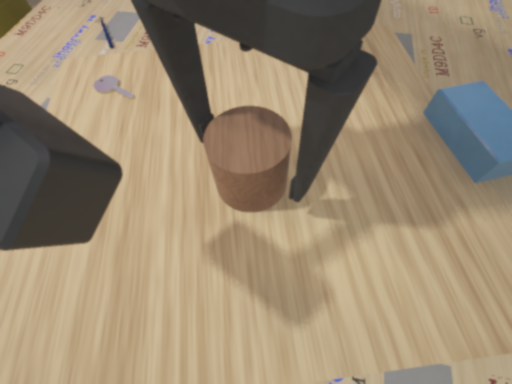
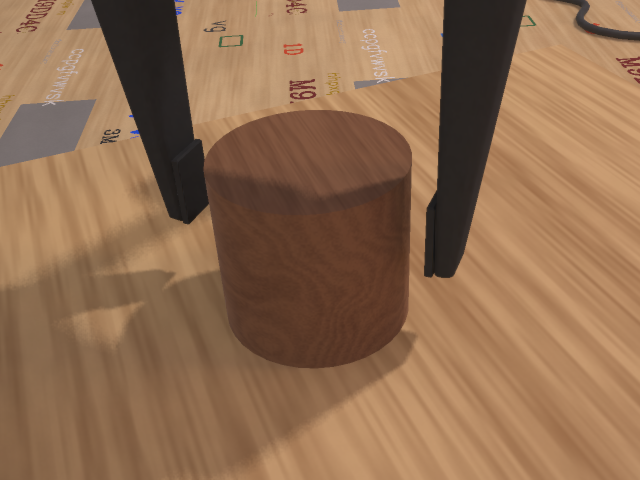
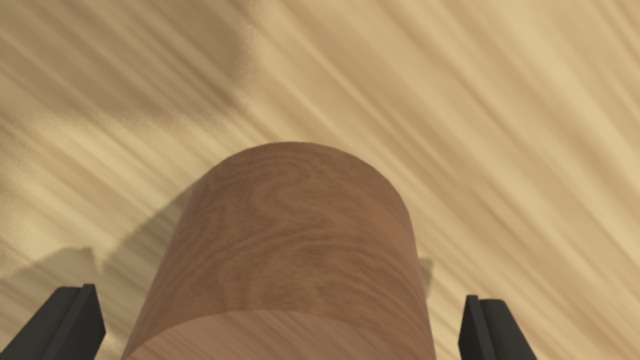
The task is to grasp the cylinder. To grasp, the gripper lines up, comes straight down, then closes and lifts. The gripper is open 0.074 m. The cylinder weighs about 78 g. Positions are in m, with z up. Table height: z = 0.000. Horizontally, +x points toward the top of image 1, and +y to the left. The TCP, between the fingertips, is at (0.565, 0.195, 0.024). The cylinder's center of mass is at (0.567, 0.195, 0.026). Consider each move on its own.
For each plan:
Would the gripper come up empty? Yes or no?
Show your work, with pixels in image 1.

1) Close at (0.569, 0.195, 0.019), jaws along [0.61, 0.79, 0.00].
Open fingertips: (213, 141) and (292, 189)
Their height above the table: 0.019 m
Way in: clear.
The fingers overlap it by 0.033 m from their tips.
Width at the pads: 0.055 m
Once gripped, the pads press on it head-on.
Weight: about 78 g
Center of mass: (249, 161), 0.002 m horizontally from the middle of where it's gripped
The pads can hold that.
Answer: No

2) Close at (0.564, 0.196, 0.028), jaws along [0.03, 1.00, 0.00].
Open fingertips: (197, 162) and (301, 163)
Their height above the table: 0.028 m
Way in: clear.
The fingers overlap it by 0.024 m from their tips.
Width at the pads: 0.055 m
Once gripped, the pads press on it head-on.
Weight: about 78 g
Center of mass: (249, 161), 0.003 m horizontally from the middle of where it's gripped
The pads can hold that.
Answer: No

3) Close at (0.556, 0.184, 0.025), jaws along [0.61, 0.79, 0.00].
Open fingertips: (225, 150) and (310, 203)
Their height above the table: 0.025 m
Way in: a finger hits the cylinder at (226, 118).
Answer: Yes

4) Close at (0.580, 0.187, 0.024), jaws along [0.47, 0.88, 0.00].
Open fingertips: (218, 132) and (307, 167)
Their height above the table: 0.024 m
Way in: clear.
The fingers overlap it by 0.028 m from their tips.
Width at the pads: 0.052 m
Once gripped, the pads press on it about 20° from head-on.
Weight: about 78 g
Center of mass: (249, 161), 0.015 m horizontally from the middle of where it's gripped
The pads can hold that.
Answer: No

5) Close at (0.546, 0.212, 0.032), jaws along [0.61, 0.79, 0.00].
Open fingertips: (184, 157) and (269, 213)
Their height above the table: 0.032 m
Way in: clear.
The fingers overlap it by 0.021 m from their tips.
They meet a corner or a slope.
That's too steep for friction to hold.
Answer: Yes

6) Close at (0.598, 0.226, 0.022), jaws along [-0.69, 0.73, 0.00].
Open fingertips: (173, 160) and (246, 109)
Their height above the table: 0.022 m
Way in: clear.
Between the pads: nothing. They close 0.008 m to the side of it.
Answer: Yes

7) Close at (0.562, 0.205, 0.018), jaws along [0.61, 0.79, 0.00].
Open fingertips: (200, 150) and (277, 200)
Their height above the table: 0.018 m
Way in: clear.
The fingers overlap it by 0.034 m from their tips.
Width at the pads: 0.054 m
Once gripped, the pads press on it about 10° from head-on.
Weight: about 78 g
Center of mass: (249, 161), 0.011 m horizontally from the middle of where it's gripped
The pads can hold that.
Answer: No

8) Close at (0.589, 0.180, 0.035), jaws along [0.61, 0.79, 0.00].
Open fingertips: (231, 107) and (314, 152)
Their height above the table: 0.035 m
Way in: clear.
The fingers overlap it by 0.017 m from their tips.
They meet a corner or a slope.
That's too steep for friction to hold.
Answer: Yes
